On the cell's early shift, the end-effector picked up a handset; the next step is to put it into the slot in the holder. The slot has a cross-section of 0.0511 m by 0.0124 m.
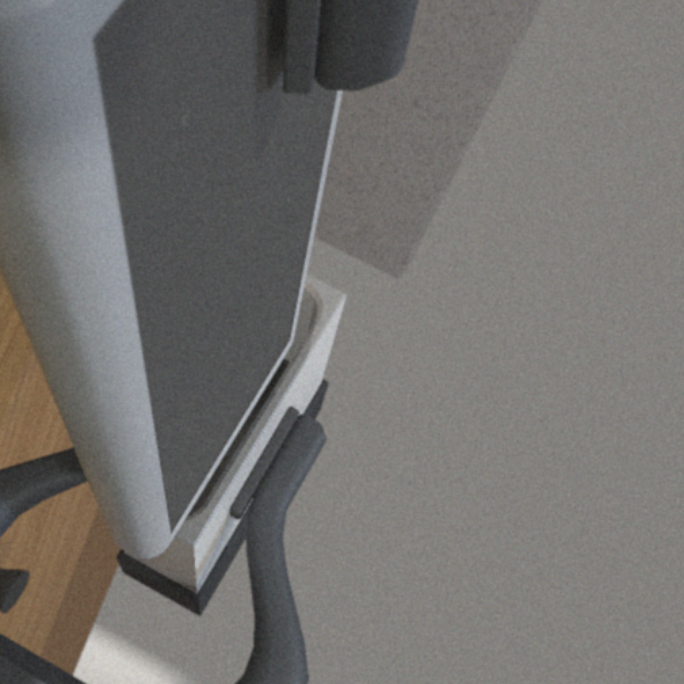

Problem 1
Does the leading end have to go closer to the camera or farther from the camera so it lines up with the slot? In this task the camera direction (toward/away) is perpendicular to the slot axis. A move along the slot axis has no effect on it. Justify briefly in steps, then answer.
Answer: Leading end at [205, 429], slot at [231, 390]
Gap along the axis ≈ 6.7 mm
Pushed straight in, it lands at [205, 444]
Its miss has a component of 54.3 px closer to the camera
Scale that way ≈ 5.26 px/mm
Offset = 54.3 / 5.26 = 10.3 mm
Answer: Farther
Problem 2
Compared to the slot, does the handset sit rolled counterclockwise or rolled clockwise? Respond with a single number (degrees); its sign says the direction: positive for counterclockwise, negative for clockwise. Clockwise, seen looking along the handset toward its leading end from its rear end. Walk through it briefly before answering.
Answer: Across its leading end, its midline runs from [185, 419] to [225, 440]
Matched to the slot, that would run from [185, 419] to [225, 440]
So it's rolled about 0°
Answer: 0
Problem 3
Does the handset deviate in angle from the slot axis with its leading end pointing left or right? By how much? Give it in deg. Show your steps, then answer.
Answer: Leading end at [205, 429]
50 mm back along its center line: [204, 262]
If it were straight, that would be at [204, 262]
The difference has a component of 0.0 px right
At about 8.98 px/mm, that's 0.0 / 8.98 = 0.0 mm
Its rear end leans asin(0.0 / 50) = 0° that way
Answer: 0°
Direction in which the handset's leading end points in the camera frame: [-0.06, 0.30, 0.95]
